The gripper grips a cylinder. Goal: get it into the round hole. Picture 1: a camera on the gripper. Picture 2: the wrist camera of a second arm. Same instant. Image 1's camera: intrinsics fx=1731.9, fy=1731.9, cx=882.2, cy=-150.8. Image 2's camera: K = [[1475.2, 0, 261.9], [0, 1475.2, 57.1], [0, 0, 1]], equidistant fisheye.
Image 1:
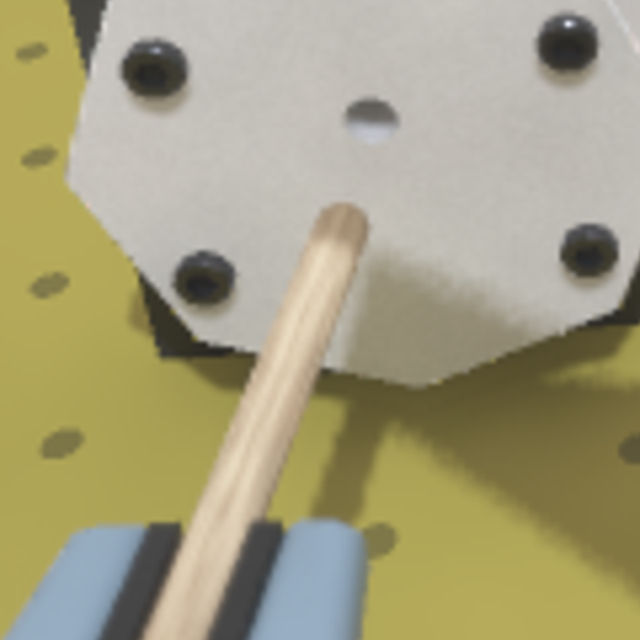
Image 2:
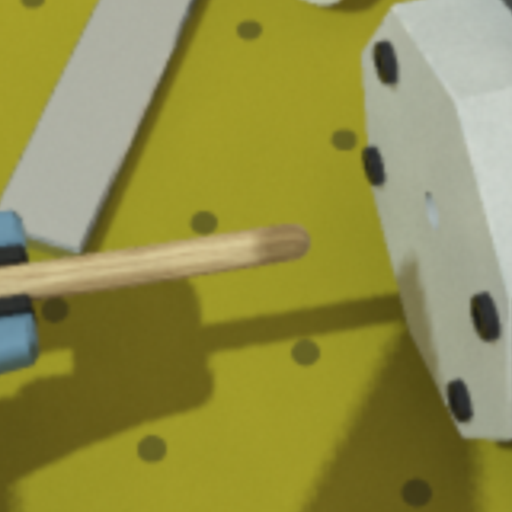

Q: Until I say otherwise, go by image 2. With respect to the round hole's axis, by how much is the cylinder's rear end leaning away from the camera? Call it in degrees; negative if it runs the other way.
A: 2.3
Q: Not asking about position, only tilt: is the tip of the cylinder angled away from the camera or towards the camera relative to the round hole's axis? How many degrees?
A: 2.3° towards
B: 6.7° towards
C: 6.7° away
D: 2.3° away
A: A
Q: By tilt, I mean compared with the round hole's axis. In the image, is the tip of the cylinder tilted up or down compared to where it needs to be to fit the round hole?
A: down
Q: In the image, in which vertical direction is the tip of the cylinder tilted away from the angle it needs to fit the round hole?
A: Down
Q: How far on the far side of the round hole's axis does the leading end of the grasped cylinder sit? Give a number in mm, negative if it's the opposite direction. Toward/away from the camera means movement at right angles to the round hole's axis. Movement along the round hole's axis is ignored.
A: -2.3
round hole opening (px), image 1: (371,120)
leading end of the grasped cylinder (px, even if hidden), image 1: (348,212)
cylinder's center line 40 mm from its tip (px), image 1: (203,584)
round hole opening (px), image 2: (432,211)
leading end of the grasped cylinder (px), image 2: (309,239)
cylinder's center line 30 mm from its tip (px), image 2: (76,275)
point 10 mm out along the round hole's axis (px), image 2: (359,229)
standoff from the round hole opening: 17.0 mm
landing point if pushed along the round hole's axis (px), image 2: (435,208)
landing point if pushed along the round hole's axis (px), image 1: (377,102)
